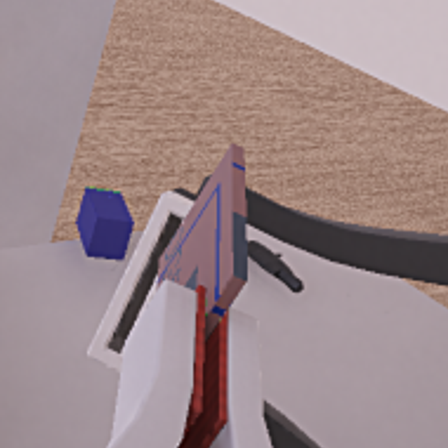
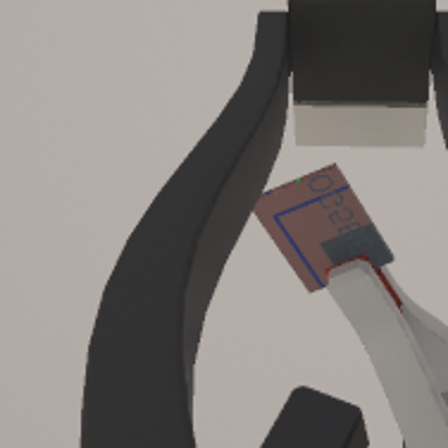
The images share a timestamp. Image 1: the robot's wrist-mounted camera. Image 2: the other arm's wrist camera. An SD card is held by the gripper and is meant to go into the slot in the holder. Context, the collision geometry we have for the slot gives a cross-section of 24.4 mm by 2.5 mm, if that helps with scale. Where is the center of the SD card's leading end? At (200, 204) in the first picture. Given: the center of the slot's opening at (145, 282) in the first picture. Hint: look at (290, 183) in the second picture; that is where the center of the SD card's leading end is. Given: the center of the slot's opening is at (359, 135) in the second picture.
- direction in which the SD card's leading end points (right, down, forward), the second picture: [-0.46, -0.78, -0.43]
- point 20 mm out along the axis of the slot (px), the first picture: (131, 299)
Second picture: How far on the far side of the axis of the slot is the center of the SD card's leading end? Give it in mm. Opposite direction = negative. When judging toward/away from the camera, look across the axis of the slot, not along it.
-2.3
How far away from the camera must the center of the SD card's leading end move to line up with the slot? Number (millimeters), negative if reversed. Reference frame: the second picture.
2.3
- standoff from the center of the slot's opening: 14.0 mm
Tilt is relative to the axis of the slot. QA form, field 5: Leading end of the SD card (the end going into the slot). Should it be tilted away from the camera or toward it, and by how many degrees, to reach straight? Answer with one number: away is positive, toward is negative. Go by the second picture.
-17°
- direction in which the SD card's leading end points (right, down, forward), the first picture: [-0.02, -0.39, 0.92]
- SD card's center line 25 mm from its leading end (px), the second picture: (339, 256)
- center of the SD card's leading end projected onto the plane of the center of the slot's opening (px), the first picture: (204, 201)
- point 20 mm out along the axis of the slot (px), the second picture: (359, 189)
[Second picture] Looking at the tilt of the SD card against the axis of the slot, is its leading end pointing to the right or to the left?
left
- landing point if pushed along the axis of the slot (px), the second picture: (288, 144)
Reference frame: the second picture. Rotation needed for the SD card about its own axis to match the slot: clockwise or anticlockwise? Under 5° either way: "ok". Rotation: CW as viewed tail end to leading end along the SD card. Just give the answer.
ok
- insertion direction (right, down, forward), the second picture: [-0.01, -0.71, -0.70]
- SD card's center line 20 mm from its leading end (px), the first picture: (197, 285)
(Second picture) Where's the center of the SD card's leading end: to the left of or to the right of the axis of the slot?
left
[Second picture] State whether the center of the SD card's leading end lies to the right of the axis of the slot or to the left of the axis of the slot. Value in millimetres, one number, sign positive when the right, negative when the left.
-16.5
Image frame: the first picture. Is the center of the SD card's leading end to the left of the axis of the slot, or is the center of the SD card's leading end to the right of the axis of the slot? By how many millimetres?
right, 9.8 mm
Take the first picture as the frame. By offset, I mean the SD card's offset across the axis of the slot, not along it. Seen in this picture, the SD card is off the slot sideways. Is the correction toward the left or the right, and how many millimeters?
Toward the left, 9.8 mm
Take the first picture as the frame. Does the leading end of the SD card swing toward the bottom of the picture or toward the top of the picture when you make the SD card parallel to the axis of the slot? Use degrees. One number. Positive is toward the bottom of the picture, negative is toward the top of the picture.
31
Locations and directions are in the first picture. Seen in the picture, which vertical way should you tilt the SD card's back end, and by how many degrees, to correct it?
Up, 31°
